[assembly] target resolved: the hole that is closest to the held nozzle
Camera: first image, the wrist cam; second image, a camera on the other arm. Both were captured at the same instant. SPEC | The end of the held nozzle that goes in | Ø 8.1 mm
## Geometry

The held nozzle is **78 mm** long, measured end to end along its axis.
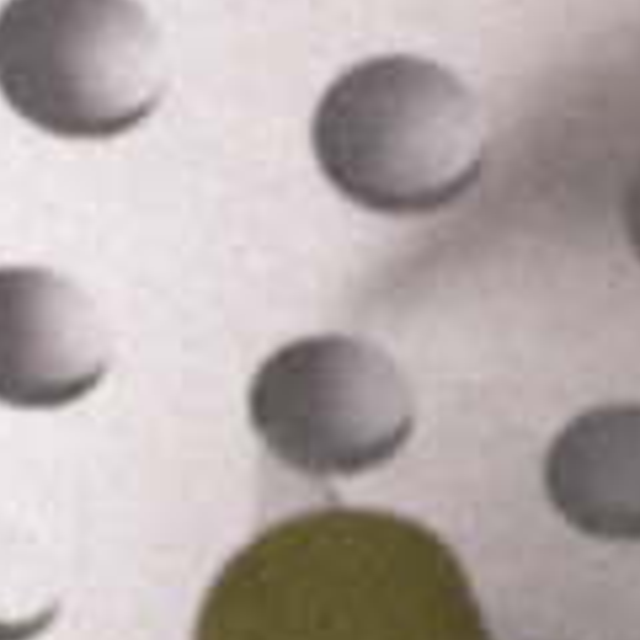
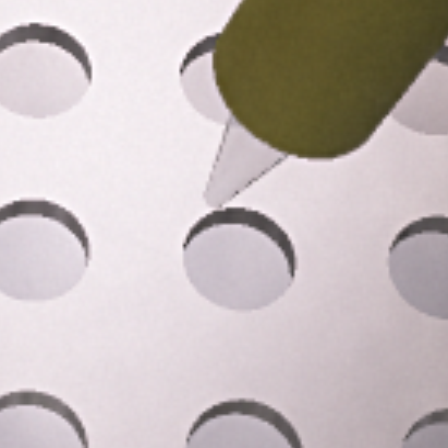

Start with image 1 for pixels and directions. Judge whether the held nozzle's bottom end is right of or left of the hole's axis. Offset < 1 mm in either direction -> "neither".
left

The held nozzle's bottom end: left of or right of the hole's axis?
left

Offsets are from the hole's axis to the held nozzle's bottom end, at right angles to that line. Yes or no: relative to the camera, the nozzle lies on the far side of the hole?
No

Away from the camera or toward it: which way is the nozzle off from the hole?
toward

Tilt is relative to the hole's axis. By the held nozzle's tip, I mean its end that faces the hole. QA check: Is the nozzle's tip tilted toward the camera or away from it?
The tip is tilted 3° away from the camera.

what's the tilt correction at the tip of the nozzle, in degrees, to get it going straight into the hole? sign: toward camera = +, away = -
+3°

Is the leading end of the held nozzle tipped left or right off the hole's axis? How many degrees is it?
14° left

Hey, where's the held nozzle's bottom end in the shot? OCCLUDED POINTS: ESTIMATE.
(272, 438)

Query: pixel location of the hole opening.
(330, 406)

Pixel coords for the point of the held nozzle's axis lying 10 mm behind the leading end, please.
(305, 537)

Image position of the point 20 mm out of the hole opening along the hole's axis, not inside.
(301, 610)

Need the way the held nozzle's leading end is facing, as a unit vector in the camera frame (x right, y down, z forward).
[-0.25, -0.52, 0.82]

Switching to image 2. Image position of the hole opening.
(239, 258)

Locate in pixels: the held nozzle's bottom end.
(212, 199)

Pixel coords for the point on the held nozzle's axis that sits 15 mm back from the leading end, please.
(282, 102)

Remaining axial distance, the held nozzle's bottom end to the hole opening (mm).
7.2 mm

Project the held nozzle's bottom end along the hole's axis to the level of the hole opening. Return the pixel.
(203, 239)

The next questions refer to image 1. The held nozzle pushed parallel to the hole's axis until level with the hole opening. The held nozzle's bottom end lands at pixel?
(284, 370)
